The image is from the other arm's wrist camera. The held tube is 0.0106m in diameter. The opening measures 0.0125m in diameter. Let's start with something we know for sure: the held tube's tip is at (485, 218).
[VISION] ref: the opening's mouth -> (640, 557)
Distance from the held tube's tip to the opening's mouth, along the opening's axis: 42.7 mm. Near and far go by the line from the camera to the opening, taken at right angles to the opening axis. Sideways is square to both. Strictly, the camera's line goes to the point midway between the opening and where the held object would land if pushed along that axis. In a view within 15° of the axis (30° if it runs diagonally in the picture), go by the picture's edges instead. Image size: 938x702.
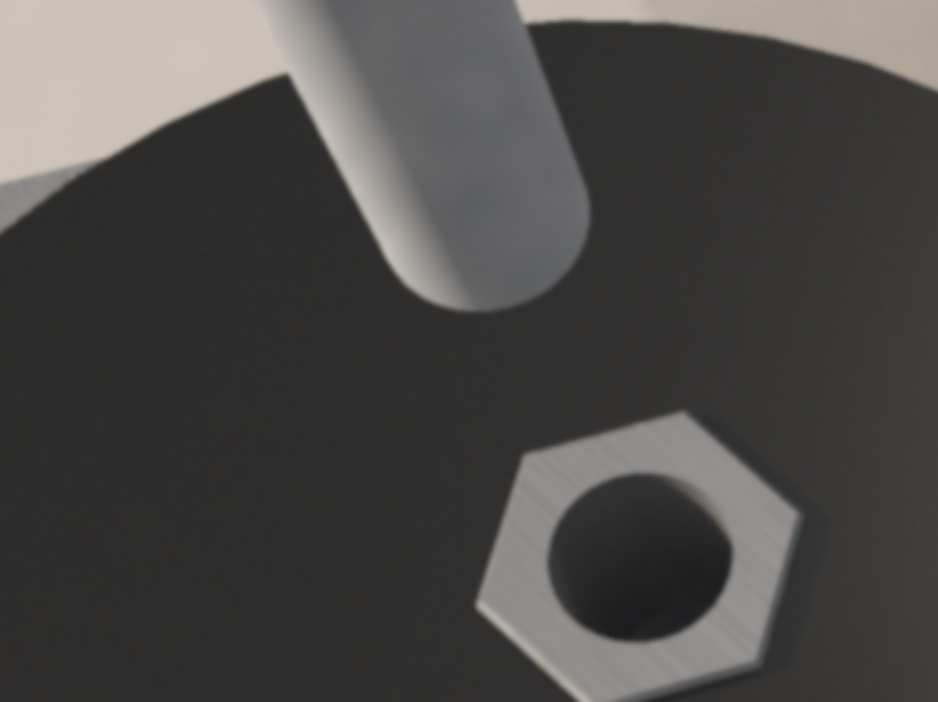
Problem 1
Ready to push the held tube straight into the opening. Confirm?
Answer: Yes. It's lined up and straight, so slide it straight in.
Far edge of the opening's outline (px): (605, 480)
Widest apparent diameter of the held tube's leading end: 210 px
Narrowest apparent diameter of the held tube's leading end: 181 px
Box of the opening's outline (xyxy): [547, 472, 732, 642]
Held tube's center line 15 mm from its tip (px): (405, 39)
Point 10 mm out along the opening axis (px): (611, 491)
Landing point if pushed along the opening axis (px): (639, 562)
